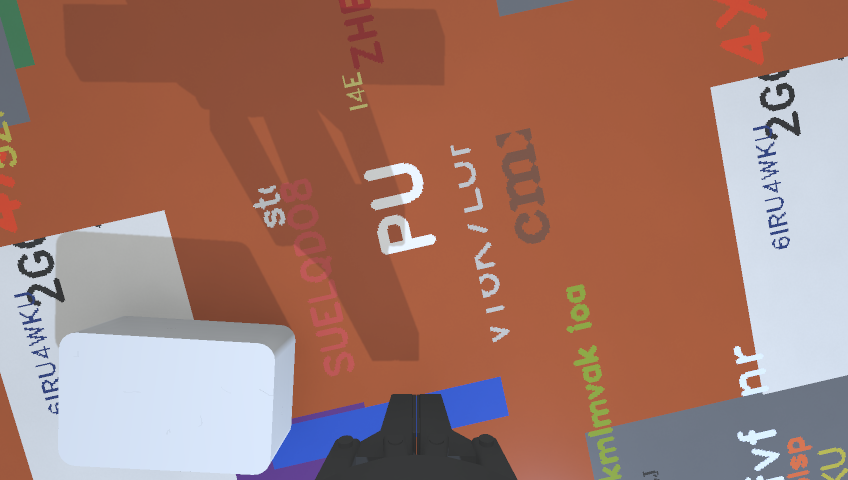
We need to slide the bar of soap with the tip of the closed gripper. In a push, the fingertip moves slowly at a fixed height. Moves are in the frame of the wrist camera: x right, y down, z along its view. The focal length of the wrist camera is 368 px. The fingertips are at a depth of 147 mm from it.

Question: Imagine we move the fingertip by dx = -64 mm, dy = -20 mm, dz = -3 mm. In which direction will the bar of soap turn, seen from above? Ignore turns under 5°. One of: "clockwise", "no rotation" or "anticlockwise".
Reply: anticlockwise
